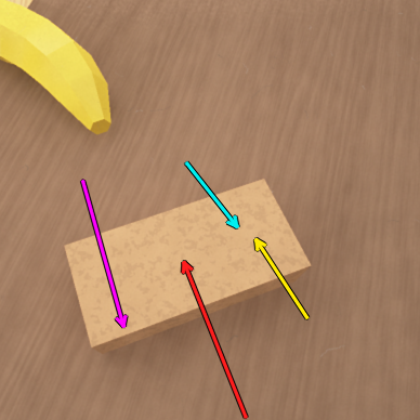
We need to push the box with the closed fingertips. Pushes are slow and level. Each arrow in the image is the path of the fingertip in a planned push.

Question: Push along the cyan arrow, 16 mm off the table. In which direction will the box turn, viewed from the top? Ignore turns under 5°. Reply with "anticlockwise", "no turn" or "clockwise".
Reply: clockwise
